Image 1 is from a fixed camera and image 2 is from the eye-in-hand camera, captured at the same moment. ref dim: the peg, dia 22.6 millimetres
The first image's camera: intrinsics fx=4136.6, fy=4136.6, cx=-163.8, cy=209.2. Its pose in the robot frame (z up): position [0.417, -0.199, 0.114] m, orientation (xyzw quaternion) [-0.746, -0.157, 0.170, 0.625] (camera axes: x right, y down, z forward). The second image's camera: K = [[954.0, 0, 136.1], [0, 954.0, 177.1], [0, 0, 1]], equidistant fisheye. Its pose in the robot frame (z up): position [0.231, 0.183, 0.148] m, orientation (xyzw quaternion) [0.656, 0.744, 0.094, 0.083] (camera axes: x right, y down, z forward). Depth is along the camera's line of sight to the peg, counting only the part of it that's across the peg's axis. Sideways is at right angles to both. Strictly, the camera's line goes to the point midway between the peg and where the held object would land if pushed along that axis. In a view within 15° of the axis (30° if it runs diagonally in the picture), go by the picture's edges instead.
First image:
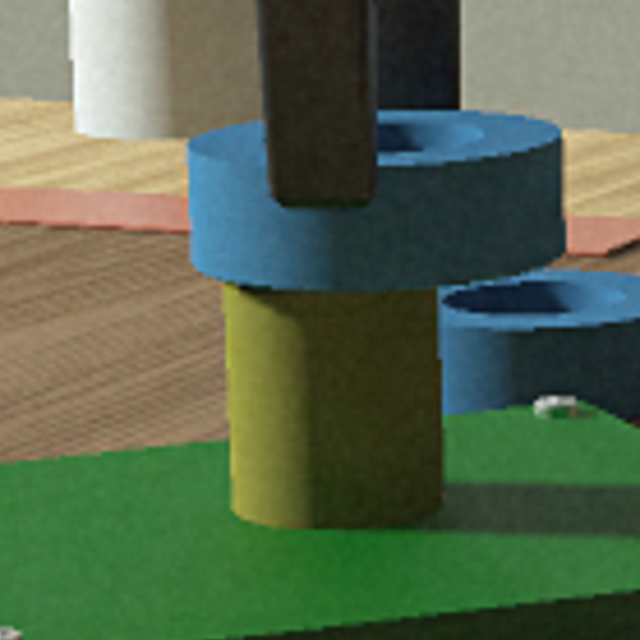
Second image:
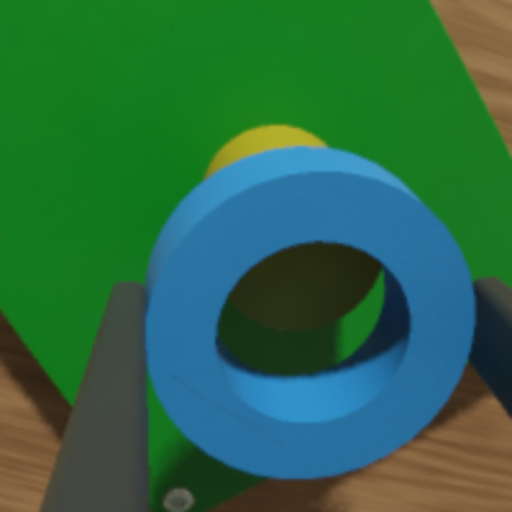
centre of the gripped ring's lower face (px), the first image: (377, 257)
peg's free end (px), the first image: (330, 277)
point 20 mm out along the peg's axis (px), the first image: (323, 90)
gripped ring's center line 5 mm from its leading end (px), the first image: (376, 210)
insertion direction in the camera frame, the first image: [0.06, 0.99, 0.16]
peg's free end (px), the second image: (300, 250)
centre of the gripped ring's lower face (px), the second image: (297, 295)
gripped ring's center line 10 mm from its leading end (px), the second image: (310, 326)
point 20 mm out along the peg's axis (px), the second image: (330, 309)
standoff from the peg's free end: 0.0023 m
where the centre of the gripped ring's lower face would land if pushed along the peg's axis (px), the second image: (294, 289)
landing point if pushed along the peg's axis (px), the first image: (378, 278)
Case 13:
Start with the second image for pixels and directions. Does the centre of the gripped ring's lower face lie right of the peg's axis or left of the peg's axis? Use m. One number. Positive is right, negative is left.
-0.0029
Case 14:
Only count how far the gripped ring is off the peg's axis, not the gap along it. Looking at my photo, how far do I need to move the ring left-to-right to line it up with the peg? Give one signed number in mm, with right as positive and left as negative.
+2.9 mm
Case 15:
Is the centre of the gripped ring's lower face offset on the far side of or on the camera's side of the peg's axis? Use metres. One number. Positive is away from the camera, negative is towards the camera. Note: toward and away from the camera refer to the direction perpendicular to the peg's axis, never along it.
+0.0045
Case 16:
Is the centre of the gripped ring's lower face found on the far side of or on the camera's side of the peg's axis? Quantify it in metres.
0.0045 m to the far side
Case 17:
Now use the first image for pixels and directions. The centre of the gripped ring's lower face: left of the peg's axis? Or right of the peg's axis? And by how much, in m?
0.0051 m right
